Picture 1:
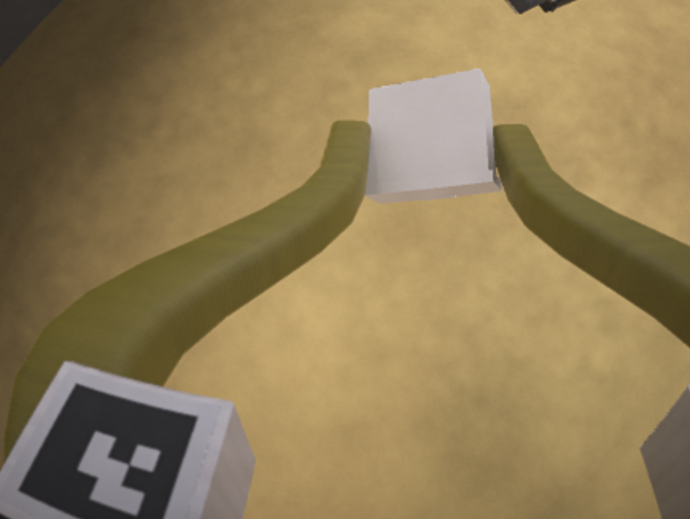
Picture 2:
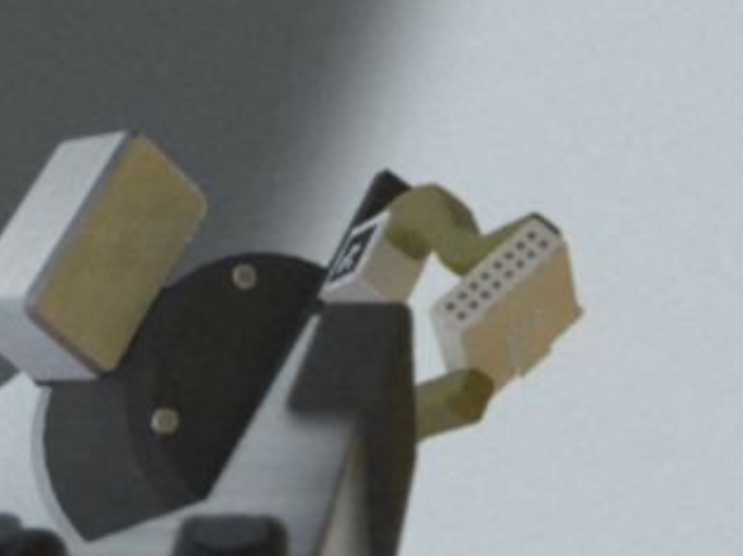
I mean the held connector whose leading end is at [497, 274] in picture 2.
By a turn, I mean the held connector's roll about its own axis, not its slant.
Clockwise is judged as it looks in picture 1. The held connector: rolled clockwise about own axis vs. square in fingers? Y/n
no
